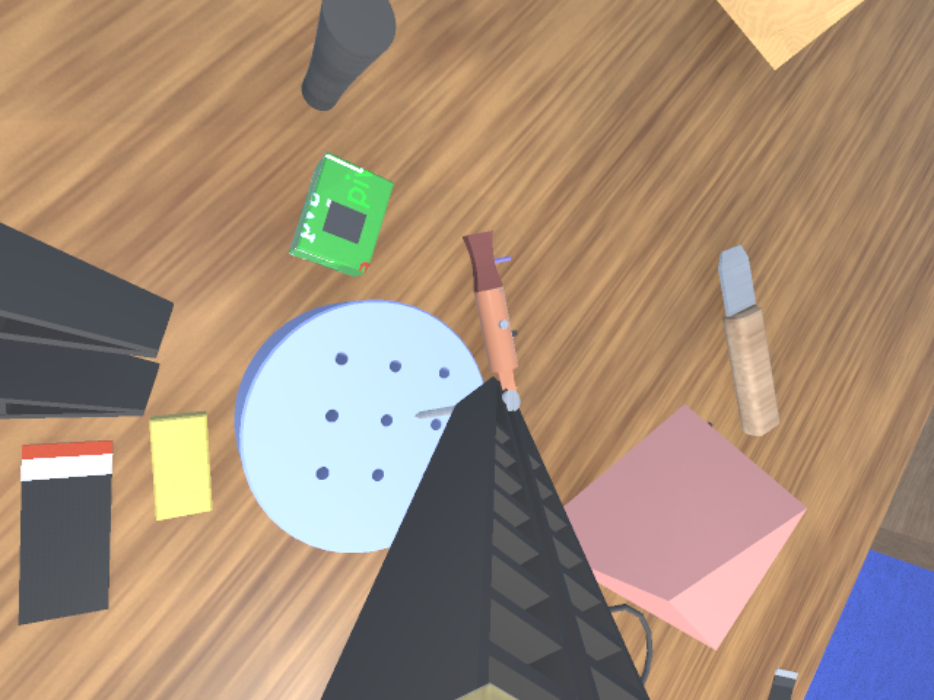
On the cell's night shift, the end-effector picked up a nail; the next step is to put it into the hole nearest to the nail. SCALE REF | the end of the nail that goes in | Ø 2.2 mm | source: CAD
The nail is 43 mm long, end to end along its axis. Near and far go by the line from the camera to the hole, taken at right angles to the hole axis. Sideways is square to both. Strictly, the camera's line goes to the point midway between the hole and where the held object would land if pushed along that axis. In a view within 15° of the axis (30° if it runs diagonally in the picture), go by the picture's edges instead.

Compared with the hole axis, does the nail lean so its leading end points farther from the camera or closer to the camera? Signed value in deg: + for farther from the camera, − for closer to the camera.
-2

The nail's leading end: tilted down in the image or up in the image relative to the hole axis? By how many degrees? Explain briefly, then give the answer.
Leading end at (415, 416)
30 mm back along its center line: (477, 406)
If it were straight, that would be at (461, 437)
The difference has a component of 36.1 px up in the image
At about 4.08 px/mm, that's 36.1 / 4.08 = 8.8 mm
Its tail end leans asin(8.8 / 30) = 17° that way, so its leading end points down in the image
So: Down, 17°
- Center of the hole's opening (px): (386, 420)
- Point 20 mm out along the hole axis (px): (409, 433)
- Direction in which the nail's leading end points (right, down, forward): [-0.60, 0.20, 0.77]
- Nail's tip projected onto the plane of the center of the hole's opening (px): (395, 407)
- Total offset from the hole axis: 5.1 mm
